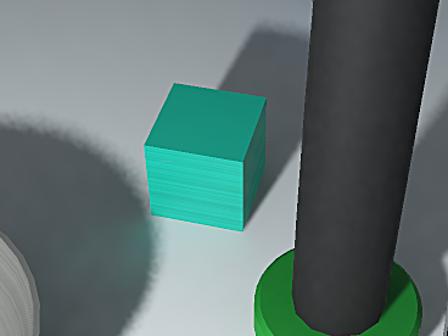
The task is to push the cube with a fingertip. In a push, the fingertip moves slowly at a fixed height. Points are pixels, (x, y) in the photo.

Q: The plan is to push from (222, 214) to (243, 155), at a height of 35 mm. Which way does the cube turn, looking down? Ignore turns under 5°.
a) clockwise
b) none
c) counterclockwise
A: c

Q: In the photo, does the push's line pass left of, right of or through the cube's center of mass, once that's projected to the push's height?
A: Right of it

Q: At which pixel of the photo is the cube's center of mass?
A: (208, 157)
